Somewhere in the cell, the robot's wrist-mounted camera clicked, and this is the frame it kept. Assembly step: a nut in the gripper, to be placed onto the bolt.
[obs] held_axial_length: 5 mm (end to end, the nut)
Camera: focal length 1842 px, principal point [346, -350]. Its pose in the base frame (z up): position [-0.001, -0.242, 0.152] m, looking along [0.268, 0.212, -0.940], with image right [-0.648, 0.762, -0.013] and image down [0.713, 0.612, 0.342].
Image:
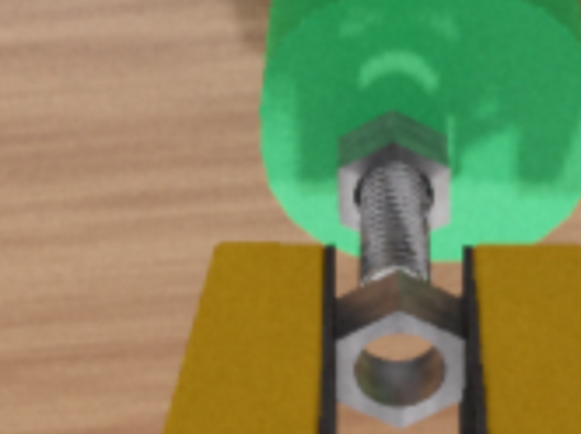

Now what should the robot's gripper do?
It's lined up and straight, so push it straight on.
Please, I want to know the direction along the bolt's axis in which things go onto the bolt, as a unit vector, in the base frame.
[0.00, 0.00, -1.00]
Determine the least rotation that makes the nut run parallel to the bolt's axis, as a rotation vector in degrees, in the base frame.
[1, 1, 0]
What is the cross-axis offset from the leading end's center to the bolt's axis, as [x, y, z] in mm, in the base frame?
[0.1, -0.1, 0.0]
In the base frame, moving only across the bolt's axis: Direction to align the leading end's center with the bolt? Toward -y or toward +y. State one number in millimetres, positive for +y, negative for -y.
-0.1
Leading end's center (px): [397, 324]
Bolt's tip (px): [395, 297]
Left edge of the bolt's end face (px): [359, 298]
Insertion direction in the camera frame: [0.01, -0.34, 0.94]
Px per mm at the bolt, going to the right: 12.6
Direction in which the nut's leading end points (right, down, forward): [-0.01, -0.35, 0.94]
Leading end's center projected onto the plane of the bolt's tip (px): [397, 298]
